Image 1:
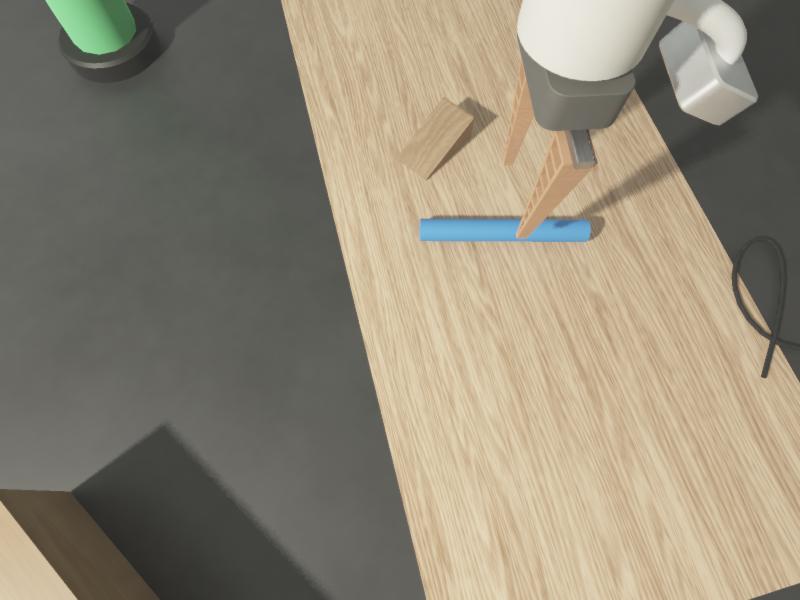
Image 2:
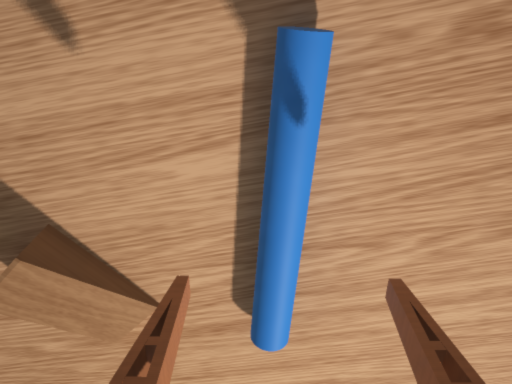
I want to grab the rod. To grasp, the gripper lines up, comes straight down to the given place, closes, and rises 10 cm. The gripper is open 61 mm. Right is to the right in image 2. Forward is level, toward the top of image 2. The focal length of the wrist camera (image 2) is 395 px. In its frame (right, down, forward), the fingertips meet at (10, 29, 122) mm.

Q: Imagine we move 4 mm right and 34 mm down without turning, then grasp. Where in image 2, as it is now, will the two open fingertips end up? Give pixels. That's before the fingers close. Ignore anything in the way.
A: (213, 228) and (371, 229)

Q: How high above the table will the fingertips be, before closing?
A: 22 mm

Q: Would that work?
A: No.
